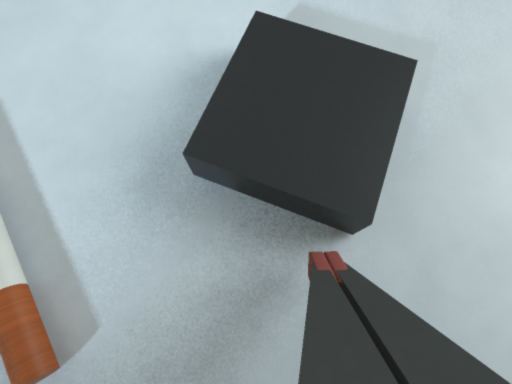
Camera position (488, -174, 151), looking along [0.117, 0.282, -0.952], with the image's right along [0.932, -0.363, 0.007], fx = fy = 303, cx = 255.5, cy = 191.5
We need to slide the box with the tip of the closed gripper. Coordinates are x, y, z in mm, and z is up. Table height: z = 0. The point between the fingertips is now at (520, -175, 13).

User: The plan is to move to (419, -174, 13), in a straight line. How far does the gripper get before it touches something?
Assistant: All the way
